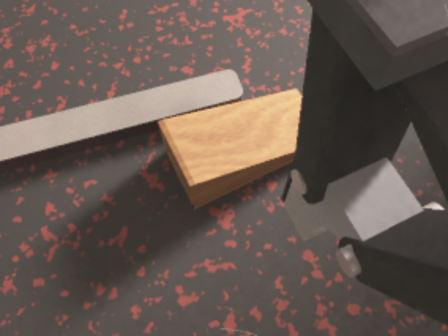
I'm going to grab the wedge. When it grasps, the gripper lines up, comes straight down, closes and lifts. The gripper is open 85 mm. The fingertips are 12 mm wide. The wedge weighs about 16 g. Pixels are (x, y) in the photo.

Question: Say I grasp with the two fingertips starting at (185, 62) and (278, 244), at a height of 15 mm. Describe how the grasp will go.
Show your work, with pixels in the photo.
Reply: Way in: clear.
The fingers overlap it by 6 mm from their tips.
Width at the pads: 28 mm
Once gripped, the pads press on it head-on.
Weight: about 16 g
Center of mass: (231, 145), 3 mm horizontally from the middle of where it's gripped
The pads can hold that.
Answer: It's held firmly, and lifts cleanly.
